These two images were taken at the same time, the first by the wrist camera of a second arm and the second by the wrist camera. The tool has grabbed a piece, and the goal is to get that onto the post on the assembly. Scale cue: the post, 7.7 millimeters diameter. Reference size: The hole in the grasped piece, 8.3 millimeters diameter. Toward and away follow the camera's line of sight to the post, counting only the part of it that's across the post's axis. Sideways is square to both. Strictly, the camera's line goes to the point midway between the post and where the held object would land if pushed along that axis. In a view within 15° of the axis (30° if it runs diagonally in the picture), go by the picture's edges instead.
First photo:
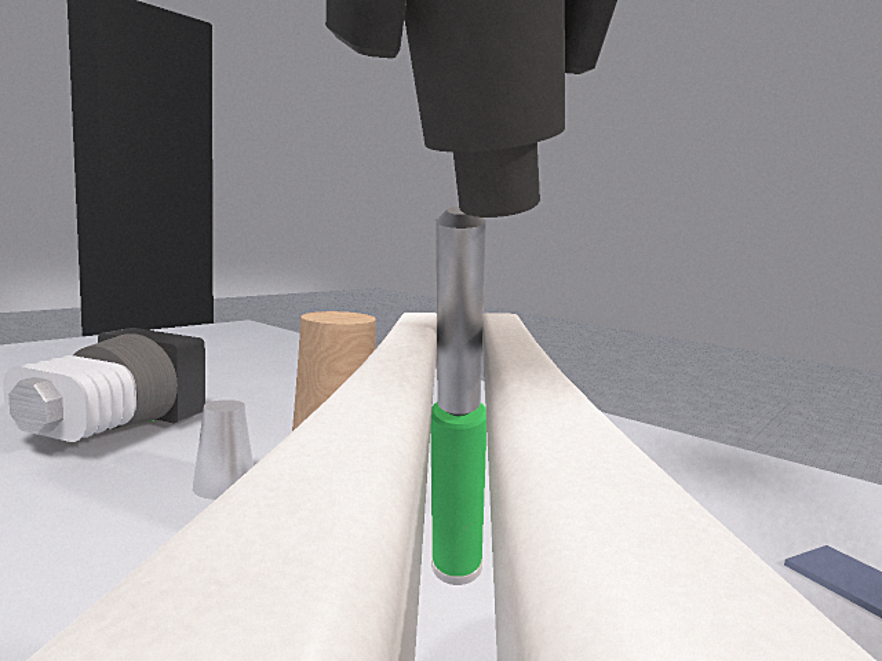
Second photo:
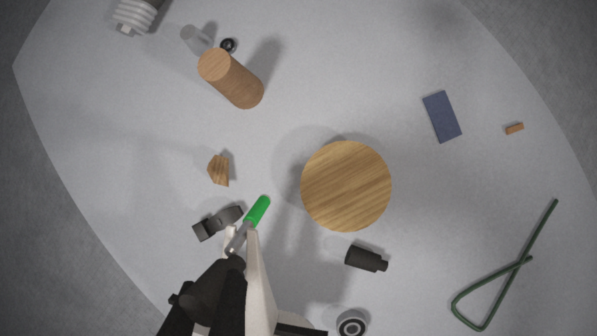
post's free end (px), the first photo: x=461, y=210
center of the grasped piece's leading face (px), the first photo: x=499, y=205
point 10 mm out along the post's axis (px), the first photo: x=461, y=142
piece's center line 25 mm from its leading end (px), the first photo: x=483, y=13
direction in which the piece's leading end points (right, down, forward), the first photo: [0.13, 0.88, 0.46]
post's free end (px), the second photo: x=229, y=254
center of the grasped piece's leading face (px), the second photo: x=237, y=262
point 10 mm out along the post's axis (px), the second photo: x=222, y=264
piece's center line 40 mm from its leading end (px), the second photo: x=199, y=308
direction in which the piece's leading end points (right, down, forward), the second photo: [0.29, -0.31, 0.91]
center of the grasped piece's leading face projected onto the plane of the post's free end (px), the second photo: x=238, y=260
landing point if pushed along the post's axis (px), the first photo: x=499, y=216

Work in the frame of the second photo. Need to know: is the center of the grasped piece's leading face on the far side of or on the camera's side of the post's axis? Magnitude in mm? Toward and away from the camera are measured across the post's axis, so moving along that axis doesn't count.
far side, 0.4 mm

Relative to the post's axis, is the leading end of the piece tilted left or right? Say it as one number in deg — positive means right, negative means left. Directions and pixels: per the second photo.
6

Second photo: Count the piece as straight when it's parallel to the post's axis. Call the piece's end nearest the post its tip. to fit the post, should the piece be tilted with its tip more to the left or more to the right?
left

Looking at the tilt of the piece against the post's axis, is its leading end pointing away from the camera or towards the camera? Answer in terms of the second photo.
towards

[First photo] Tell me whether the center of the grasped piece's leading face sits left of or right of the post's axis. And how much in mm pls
right, 5.7 mm
